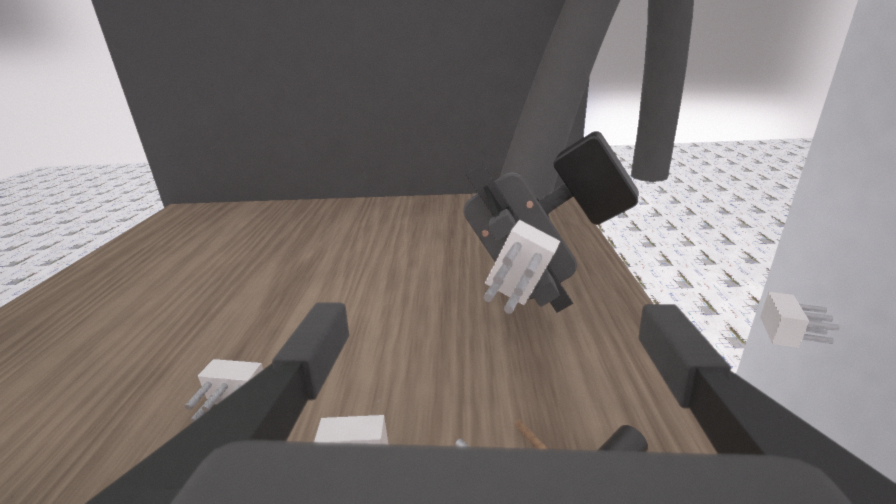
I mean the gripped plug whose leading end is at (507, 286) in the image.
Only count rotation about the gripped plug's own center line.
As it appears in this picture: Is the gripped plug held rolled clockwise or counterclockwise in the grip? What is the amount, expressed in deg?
31° counterclockwise

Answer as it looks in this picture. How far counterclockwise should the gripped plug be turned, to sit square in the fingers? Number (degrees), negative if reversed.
-31

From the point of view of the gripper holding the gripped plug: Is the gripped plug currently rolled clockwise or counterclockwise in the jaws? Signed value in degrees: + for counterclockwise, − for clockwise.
-31

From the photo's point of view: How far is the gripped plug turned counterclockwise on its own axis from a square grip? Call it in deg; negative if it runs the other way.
31
